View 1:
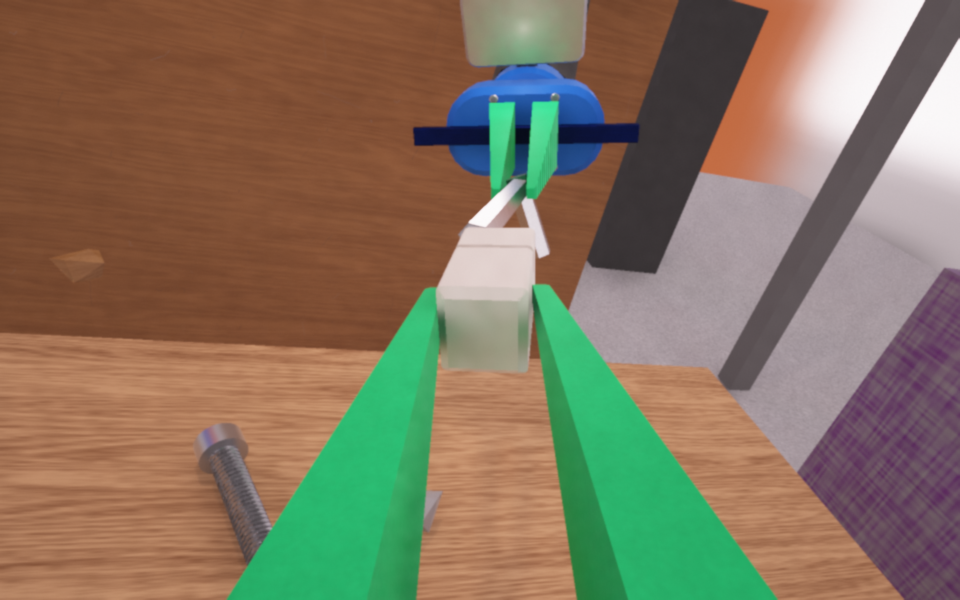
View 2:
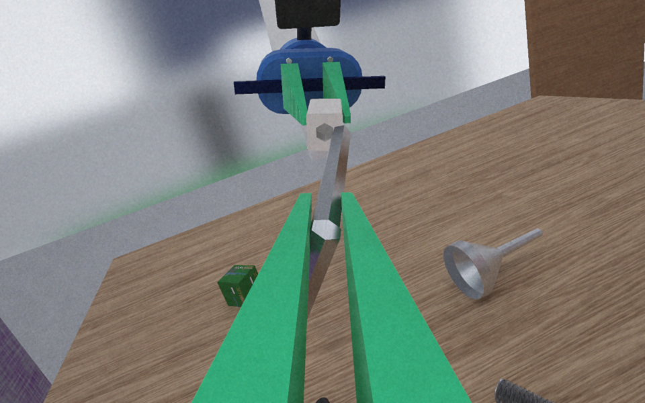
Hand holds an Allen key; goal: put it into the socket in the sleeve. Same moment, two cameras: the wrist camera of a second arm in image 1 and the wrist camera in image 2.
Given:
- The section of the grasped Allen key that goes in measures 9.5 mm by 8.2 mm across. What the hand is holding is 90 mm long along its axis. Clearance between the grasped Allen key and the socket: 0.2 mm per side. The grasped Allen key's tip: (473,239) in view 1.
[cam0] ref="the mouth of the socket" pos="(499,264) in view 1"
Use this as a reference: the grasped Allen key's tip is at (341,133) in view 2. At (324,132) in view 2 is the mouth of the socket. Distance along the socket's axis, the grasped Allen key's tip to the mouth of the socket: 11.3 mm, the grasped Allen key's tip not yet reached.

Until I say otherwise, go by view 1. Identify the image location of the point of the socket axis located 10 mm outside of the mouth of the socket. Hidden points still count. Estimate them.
(503,250)
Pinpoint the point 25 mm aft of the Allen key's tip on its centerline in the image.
(491,219)
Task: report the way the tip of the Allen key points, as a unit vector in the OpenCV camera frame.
[-0.21, 0.35, -0.91]
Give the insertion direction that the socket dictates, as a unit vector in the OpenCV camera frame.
[-0.12, 0.43, -0.89]
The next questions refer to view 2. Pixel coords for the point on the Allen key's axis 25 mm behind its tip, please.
(337,155)
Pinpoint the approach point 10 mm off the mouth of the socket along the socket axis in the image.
(324,138)
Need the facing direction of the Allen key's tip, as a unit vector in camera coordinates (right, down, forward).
[0.11, -0.52, 0.85]
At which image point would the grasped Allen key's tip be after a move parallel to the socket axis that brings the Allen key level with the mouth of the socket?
(340,127)
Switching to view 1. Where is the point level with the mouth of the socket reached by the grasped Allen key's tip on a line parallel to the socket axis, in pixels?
(467,253)
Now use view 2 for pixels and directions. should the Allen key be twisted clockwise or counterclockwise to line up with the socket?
counterclockwise
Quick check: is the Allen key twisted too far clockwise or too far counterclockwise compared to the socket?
clockwise
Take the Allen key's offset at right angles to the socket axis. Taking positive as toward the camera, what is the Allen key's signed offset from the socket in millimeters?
+2.7 mm
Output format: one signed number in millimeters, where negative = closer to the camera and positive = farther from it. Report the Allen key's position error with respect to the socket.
-2.7
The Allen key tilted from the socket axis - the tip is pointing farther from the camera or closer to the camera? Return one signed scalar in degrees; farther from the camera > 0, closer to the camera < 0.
-5
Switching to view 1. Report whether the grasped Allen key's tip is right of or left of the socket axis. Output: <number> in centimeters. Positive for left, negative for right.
0.86
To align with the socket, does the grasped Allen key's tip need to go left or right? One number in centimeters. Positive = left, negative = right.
-0.86
